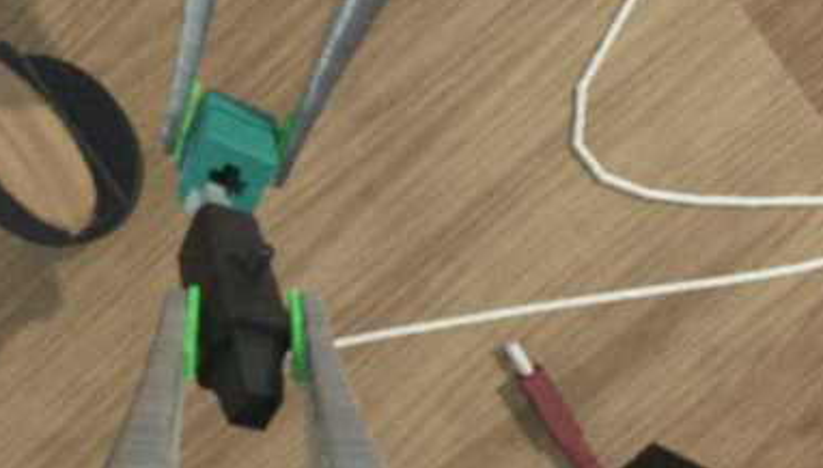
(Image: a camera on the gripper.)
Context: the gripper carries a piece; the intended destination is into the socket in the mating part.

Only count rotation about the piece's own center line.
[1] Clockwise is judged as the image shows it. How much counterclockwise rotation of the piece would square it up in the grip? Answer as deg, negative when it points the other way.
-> 22
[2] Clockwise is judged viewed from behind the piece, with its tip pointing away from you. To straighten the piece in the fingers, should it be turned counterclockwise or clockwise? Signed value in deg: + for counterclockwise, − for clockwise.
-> 22
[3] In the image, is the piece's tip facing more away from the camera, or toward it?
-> Away
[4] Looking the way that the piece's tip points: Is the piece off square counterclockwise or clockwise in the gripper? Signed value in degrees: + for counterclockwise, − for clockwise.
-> -22
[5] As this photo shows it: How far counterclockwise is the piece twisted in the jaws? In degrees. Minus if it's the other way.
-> -22
